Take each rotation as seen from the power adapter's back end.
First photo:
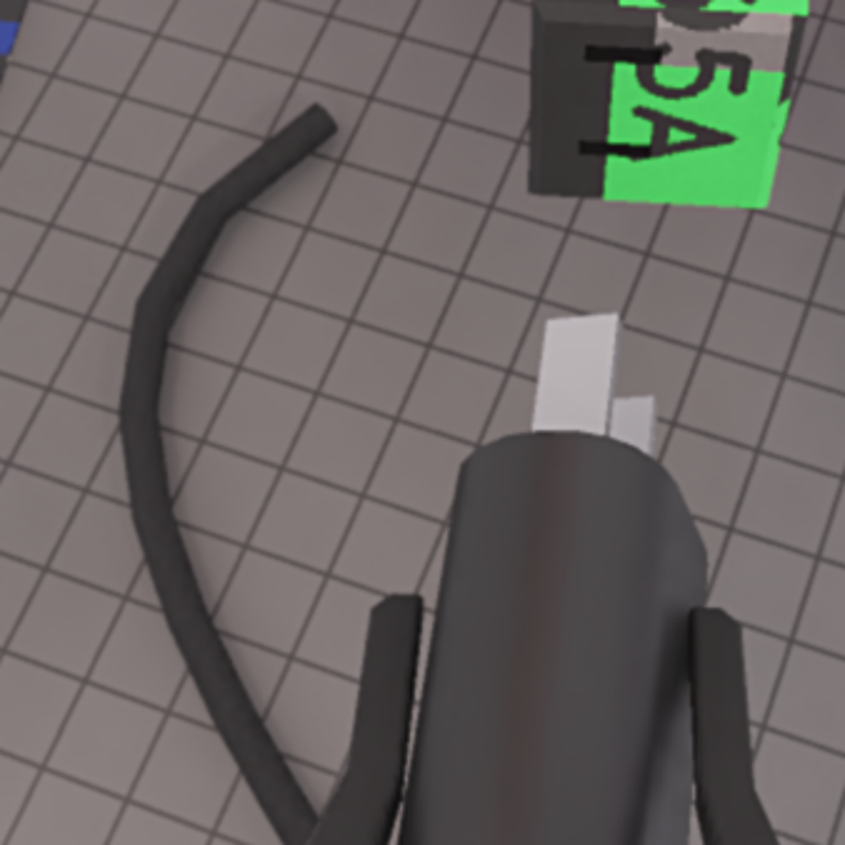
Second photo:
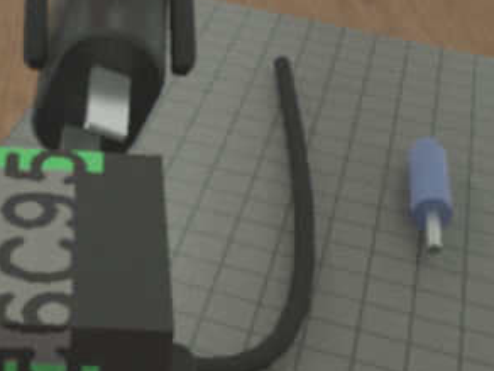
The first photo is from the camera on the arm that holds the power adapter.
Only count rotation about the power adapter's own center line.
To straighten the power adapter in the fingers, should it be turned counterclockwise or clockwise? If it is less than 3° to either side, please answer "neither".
clockwise
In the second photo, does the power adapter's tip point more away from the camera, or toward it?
toward
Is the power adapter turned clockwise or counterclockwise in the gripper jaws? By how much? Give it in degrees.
counterclockwise, 18.3°
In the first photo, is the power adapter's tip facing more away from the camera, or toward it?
away
